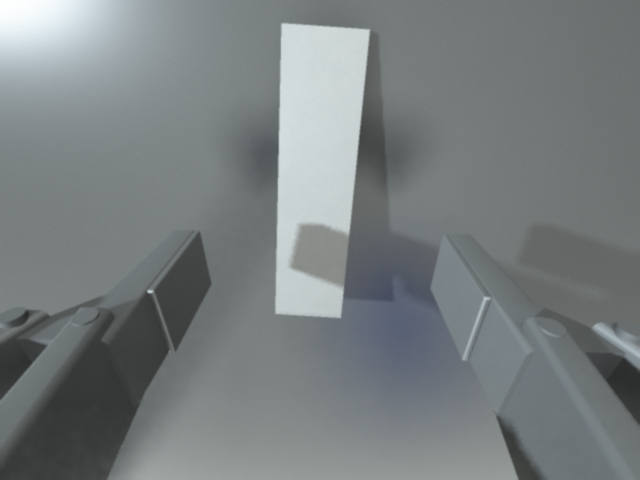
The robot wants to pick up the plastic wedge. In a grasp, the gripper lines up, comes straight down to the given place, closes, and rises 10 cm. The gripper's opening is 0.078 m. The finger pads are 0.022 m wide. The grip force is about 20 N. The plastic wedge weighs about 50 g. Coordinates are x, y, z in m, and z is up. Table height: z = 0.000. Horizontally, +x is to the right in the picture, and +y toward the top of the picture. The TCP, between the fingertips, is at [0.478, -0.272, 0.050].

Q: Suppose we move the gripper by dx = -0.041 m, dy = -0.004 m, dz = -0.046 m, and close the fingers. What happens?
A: A finger hits the plastic wedge on the way in.

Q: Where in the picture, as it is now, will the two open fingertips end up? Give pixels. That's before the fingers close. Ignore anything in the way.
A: [157, 210] and [319, 213]
